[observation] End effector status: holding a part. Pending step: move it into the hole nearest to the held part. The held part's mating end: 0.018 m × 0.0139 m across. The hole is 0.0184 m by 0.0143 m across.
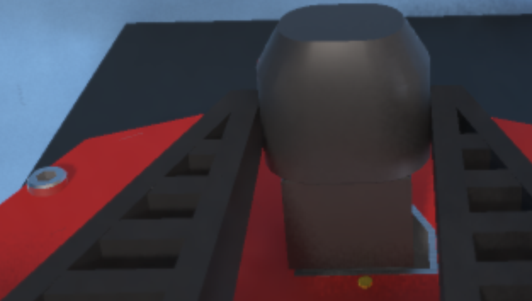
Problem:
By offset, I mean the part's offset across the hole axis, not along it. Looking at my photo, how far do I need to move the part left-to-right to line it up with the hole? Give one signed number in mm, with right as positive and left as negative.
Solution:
+2.1 mm
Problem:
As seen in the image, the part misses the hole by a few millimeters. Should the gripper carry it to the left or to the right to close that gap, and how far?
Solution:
To the right, 2.1 mm
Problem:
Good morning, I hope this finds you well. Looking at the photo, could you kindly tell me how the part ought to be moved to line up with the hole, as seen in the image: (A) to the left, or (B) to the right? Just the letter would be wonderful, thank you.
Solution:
B
